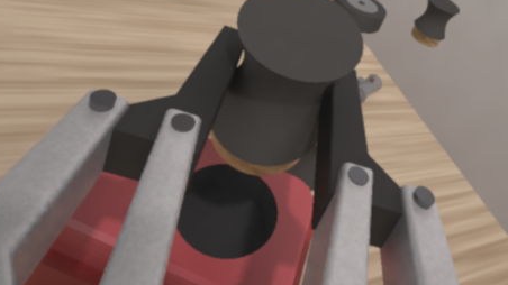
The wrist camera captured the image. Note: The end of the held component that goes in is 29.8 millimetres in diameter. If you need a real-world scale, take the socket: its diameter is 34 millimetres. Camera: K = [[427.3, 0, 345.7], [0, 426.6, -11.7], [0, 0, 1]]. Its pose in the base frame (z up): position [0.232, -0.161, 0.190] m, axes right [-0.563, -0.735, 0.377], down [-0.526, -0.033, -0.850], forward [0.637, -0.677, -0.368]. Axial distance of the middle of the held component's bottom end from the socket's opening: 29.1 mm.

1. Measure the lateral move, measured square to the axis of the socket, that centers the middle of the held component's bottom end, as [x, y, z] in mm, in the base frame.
[-2.6, 2.7, 0.0]
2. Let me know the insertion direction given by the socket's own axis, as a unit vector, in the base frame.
[0.00, 0.00, -1.00]
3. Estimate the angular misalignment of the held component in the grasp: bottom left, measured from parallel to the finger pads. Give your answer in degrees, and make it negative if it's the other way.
0
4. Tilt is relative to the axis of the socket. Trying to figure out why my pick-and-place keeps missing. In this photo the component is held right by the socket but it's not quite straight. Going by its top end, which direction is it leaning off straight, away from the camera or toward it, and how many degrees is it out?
Toward the camera, 5°
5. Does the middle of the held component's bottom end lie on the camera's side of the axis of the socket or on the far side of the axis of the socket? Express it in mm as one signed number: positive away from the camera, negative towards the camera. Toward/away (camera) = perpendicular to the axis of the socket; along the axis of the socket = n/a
3.7
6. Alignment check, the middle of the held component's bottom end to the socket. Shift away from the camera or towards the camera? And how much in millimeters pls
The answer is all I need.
towards, 3.7 mm
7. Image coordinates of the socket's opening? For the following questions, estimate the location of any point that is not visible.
[227, 206]
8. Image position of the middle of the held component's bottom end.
[258, 134]
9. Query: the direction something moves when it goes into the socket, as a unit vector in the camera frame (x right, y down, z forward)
[-0.38, 0.85, 0.37]
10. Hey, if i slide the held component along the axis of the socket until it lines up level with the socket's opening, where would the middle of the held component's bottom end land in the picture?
[232, 197]
